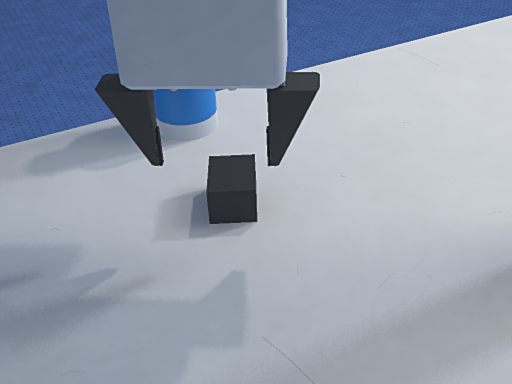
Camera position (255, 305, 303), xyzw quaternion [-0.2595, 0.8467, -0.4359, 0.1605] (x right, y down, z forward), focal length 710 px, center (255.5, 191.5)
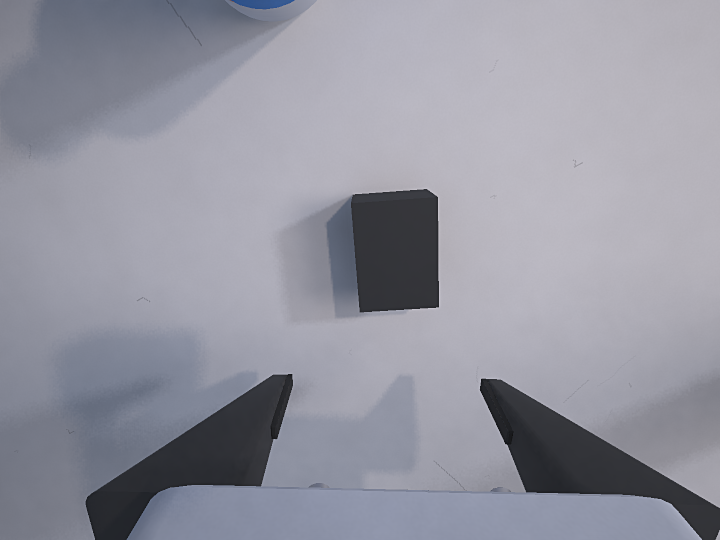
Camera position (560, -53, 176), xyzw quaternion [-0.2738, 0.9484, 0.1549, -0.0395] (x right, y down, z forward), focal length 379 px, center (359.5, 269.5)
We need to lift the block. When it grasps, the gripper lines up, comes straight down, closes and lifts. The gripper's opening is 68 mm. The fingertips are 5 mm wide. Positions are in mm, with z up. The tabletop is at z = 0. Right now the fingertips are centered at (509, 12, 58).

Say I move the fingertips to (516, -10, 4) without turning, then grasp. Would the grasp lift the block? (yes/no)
yes

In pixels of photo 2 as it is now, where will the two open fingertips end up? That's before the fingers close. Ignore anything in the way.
(323, 275) and (464, 278)

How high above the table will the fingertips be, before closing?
4 mm

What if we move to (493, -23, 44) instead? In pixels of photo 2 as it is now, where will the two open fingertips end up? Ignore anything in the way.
(380, 312) and (559, 316)

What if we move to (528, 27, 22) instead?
(256, 338) and (404, 341)

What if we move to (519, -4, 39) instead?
(300, 310) and (471, 313)

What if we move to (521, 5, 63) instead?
(271, 357) and (470, 362)
